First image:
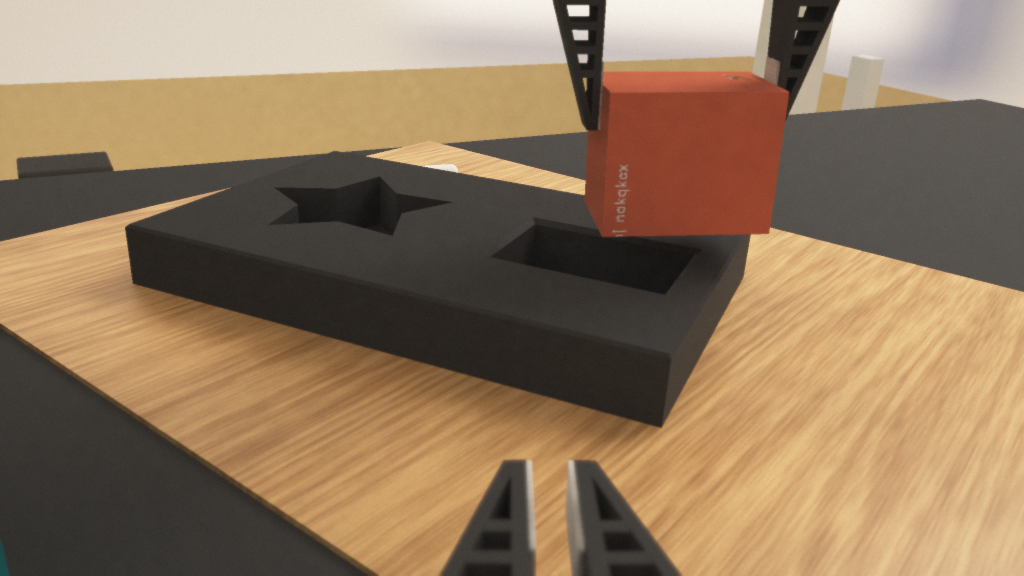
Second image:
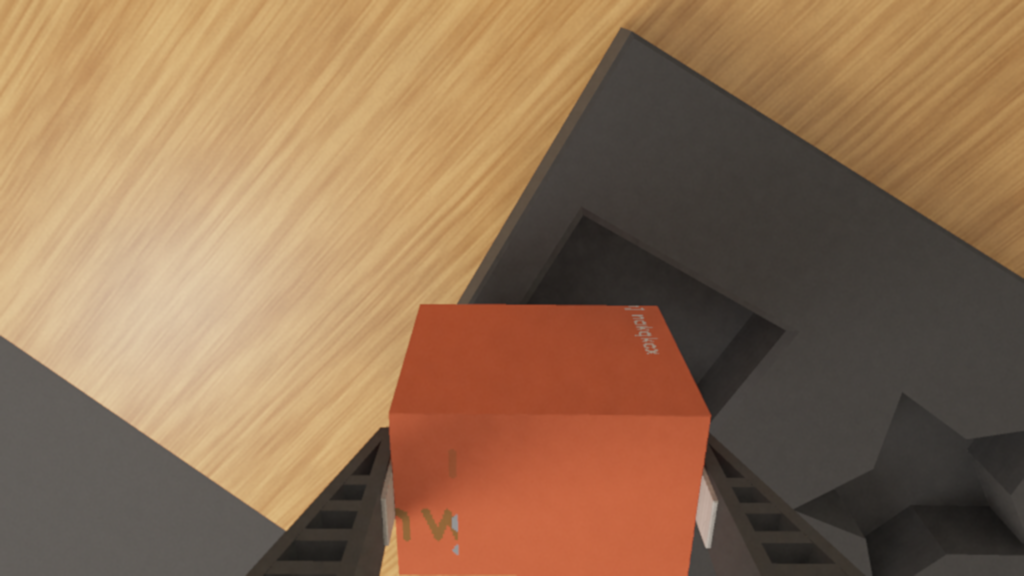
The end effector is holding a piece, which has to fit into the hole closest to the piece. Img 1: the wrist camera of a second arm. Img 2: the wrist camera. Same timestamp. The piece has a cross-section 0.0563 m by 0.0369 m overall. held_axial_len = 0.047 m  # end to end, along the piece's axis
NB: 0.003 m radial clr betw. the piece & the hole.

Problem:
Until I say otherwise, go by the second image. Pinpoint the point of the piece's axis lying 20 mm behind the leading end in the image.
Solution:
[540, 418]

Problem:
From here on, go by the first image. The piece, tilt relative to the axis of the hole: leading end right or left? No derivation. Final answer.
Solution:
Right

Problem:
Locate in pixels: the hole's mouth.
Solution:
[593, 252]

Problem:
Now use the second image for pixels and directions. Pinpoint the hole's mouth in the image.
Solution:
[641, 343]

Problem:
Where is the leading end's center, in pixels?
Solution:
[536, 372]

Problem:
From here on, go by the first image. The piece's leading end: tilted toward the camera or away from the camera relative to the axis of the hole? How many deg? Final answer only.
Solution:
Away, 1 degree

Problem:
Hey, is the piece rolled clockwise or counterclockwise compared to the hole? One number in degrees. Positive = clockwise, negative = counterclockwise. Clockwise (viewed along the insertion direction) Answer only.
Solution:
-29

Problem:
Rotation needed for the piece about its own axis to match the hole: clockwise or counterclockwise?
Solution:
Clockwise

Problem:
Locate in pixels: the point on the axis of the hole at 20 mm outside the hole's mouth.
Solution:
[598, 197]

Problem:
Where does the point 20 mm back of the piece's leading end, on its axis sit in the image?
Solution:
[677, 161]

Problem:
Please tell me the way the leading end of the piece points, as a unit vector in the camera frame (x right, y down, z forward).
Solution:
[-0.01, 0.91, 0.41]

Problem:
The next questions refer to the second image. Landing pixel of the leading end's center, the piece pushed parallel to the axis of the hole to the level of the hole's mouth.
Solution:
[536, 349]

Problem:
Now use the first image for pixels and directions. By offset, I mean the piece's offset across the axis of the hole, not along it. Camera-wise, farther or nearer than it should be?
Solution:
Farther

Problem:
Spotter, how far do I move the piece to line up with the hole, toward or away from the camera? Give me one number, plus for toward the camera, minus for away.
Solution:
+9.2 mm

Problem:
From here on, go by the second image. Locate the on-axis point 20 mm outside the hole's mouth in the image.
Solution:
[653, 382]

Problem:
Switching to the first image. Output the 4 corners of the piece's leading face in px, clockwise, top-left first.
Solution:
[584, 201], [733, 199], [769, 234], [601, 237]

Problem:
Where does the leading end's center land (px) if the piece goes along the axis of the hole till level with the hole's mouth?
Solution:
[667, 250]

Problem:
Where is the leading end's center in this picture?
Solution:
[672, 217]

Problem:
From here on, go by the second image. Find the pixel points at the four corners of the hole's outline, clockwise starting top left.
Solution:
[583, 217], [788, 334], [691, 452], [497, 351]

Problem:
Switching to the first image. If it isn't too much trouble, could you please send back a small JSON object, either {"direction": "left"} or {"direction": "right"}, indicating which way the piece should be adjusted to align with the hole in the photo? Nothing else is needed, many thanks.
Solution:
{"direction": "left"}

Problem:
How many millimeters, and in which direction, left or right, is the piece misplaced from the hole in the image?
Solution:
25.9 mm, right
